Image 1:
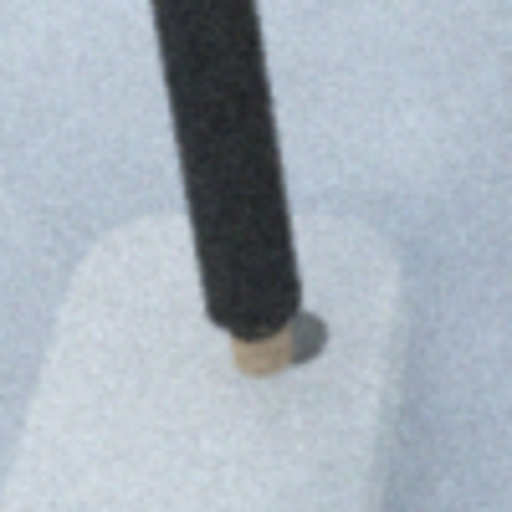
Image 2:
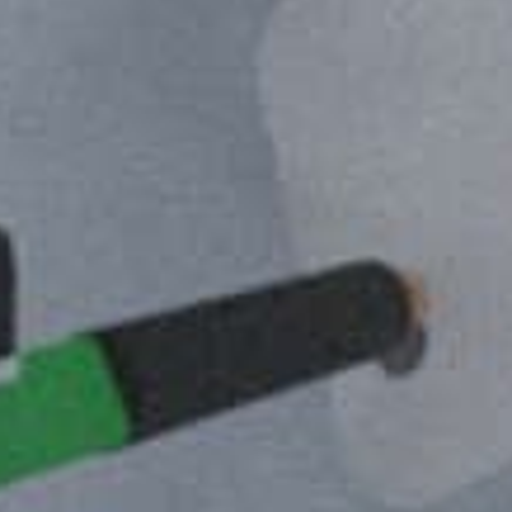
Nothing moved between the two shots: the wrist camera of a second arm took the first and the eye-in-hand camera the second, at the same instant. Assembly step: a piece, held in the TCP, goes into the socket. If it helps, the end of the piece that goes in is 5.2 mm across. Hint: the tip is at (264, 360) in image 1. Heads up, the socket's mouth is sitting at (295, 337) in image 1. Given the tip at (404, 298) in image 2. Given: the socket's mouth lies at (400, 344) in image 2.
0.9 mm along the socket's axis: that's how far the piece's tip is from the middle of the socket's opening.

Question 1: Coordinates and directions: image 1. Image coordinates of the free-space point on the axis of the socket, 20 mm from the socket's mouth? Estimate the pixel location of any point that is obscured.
(252, 188)

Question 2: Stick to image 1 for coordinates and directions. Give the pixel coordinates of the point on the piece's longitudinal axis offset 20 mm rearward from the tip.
(230, 159)

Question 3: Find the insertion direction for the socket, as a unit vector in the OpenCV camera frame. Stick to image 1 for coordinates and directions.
[0.13, 0.72, 0.68]

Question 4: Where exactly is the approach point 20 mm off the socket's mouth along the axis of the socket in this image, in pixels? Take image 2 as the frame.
(243, 312)

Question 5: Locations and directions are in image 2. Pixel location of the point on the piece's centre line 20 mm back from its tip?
(277, 337)

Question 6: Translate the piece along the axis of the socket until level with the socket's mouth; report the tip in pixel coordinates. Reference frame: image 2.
(410, 300)

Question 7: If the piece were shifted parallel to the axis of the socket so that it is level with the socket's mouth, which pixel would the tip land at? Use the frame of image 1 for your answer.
(266, 367)

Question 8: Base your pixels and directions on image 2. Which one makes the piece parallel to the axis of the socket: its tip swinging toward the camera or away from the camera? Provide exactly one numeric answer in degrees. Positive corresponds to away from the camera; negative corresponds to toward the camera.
-12.2

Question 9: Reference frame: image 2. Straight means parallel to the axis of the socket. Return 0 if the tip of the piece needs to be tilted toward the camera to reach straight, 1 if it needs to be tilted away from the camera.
0
